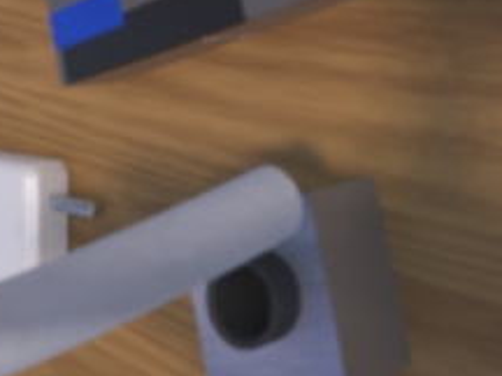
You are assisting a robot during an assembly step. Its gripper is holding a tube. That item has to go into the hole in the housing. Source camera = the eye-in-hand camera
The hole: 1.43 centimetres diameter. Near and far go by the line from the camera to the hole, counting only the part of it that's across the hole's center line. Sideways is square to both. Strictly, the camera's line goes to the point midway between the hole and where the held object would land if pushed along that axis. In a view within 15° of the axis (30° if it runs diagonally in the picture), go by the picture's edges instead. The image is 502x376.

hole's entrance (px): (239, 303)
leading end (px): (273, 202)
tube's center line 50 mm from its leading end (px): (31, 316)
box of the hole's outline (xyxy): [211, 265, 268, 341]
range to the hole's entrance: 17.9 cm
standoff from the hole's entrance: 2.5 mm
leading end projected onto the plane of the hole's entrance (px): (282, 200)
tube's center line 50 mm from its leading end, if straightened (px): (33, 256)
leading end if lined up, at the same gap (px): (230, 306)
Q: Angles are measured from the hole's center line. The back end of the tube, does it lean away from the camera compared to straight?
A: Yes
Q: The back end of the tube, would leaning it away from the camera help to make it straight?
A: No
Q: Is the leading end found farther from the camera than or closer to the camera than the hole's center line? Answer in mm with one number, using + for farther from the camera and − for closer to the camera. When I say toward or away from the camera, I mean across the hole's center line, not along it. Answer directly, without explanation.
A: -16.0
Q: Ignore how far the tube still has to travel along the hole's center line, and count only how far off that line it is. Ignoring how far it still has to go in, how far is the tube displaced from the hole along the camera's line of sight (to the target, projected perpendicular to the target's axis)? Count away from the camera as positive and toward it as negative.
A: -16.0 mm
